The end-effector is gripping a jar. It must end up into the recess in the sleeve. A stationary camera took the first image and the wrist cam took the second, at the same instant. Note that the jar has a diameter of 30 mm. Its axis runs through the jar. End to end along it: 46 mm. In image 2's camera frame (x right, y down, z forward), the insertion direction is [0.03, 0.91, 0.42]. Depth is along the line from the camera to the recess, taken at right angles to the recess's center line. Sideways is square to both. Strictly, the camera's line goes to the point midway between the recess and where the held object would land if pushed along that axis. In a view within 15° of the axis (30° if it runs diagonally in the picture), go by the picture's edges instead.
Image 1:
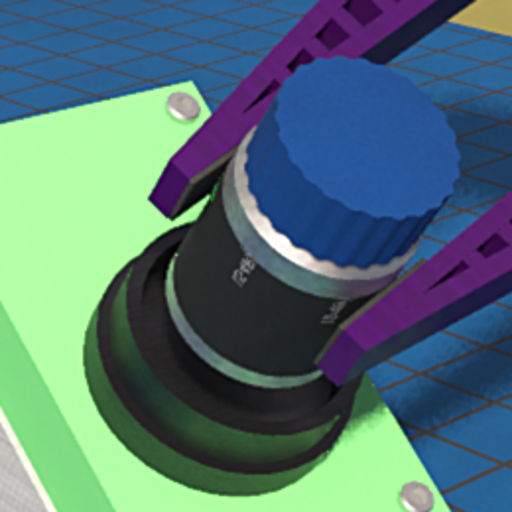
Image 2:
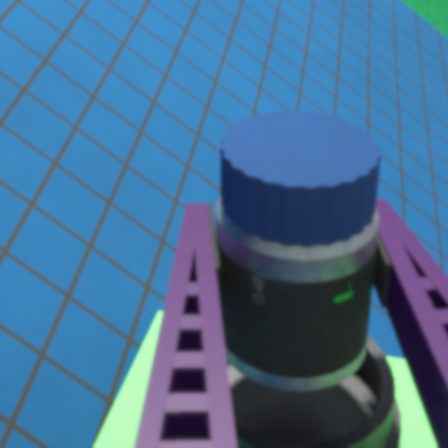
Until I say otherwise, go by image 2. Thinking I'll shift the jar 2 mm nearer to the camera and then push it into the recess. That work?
Yes. It's already straight, so go ahead.
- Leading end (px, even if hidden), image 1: [251, 312]
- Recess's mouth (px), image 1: [248, 324]
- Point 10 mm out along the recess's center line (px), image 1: [271, 289]
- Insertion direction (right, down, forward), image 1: [-0.33, 0.47, 0.82]
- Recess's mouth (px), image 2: [290, 371]
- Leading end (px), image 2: [289, 342]
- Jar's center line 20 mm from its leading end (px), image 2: [293, 261]
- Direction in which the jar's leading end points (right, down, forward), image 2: [0.03, 0.91, 0.42]
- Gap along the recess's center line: 5 mm
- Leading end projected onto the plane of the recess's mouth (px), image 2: [288, 363]
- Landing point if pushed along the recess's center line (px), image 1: [239, 331]
